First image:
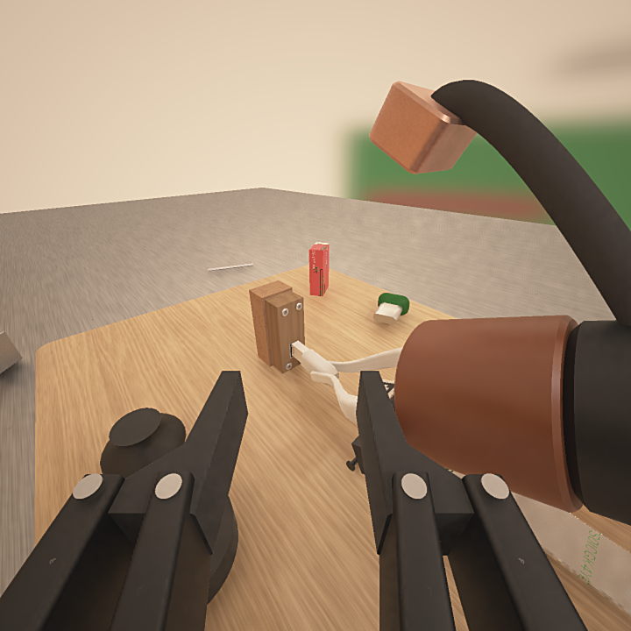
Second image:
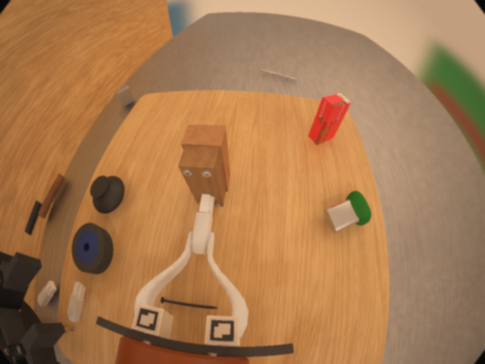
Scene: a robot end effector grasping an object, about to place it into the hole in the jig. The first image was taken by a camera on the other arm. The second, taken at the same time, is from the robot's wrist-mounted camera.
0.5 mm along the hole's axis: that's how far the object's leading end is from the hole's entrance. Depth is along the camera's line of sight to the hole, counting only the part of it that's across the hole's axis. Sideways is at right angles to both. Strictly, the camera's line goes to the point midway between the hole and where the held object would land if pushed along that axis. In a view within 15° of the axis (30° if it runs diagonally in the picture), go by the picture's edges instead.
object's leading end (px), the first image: (294, 347)
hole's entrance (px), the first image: (294, 349)
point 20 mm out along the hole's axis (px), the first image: (309, 361)
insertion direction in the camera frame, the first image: [-0.66, -0.37, 0.65]
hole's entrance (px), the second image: (207, 197)
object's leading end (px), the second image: (207, 196)
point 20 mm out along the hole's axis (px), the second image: (203, 220)
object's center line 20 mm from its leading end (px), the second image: (203, 220)
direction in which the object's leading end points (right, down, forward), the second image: [0.08, -0.89, 0.44]
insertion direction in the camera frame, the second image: [0.09, -0.86, 0.50]
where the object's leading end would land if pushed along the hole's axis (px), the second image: (207, 196)
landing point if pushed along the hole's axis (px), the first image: (294, 347)
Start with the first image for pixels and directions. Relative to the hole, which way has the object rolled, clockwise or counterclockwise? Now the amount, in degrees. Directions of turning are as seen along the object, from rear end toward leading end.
0 degrees
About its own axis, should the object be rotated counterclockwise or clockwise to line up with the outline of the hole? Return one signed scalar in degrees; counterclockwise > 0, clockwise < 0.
0
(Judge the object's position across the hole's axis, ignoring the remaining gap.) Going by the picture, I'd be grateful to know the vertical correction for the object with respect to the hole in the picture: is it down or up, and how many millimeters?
Down, 1.4 mm
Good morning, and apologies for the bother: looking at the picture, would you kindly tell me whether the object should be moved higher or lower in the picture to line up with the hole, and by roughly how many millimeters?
Lower, by 1.4 mm
